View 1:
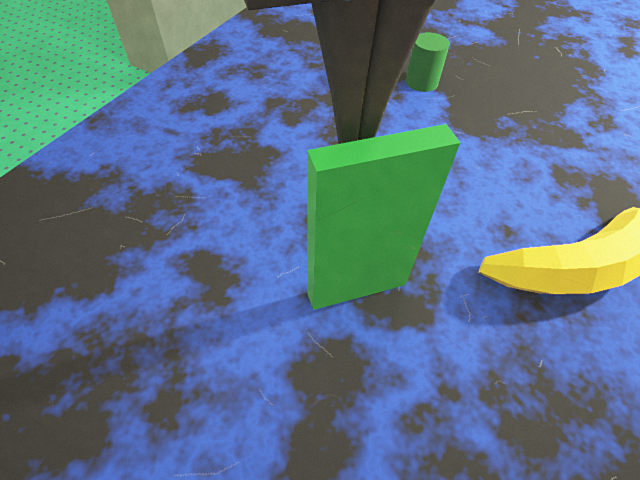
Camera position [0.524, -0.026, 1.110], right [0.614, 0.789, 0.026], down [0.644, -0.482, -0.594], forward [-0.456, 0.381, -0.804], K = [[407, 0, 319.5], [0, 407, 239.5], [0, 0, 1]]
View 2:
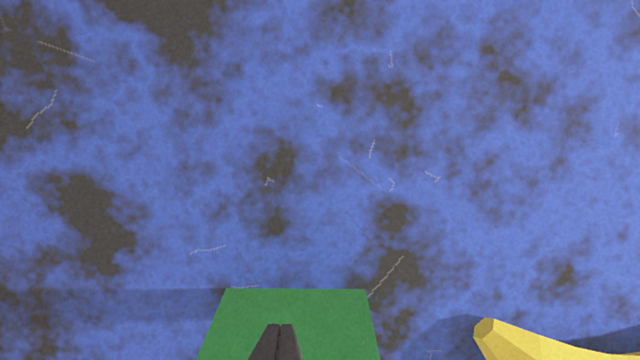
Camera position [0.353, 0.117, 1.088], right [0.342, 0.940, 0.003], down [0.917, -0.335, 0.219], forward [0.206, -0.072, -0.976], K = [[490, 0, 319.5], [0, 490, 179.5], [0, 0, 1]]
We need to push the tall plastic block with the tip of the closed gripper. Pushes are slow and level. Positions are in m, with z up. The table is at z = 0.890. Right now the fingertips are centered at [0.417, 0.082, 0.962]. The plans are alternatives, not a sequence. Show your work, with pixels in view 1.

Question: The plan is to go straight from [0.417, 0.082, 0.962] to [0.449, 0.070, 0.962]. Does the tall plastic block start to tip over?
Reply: Center of mass: [367, 233]
Path: [351, 176] to [375, 226]
The push is 0.072 m up, and the edge of the base is 0.006 m past the center of mass.
Tipping takes table friction over about 0.1, and most tables have more.
Answer: Yes

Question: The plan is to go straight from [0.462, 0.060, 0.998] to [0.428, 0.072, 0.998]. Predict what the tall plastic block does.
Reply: Center of mass: [367, 233]
Path: [392, 201] to [358, 139]
The push is 0.108 m up, and the edge of the base is 0.007 m past the center of mass.
Tipping takes table friction over about 0.1, and most tables have more.
Answer: It starts to tip over.
